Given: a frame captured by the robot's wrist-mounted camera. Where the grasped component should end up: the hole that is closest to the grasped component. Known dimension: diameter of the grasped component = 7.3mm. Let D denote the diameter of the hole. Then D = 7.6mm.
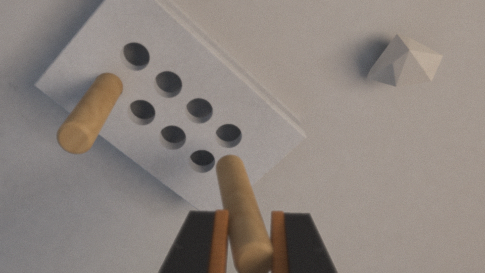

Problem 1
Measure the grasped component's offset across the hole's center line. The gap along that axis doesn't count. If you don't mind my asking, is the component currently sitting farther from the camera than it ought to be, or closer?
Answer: farther

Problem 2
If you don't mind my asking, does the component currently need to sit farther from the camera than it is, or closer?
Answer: closer

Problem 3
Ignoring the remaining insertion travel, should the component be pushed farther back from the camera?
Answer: No.

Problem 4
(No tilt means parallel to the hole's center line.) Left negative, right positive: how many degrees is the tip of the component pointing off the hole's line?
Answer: -5°

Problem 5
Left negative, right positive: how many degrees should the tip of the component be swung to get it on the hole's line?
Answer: 5°

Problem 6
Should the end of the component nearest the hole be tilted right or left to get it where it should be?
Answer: right

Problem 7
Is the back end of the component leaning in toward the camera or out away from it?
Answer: toward
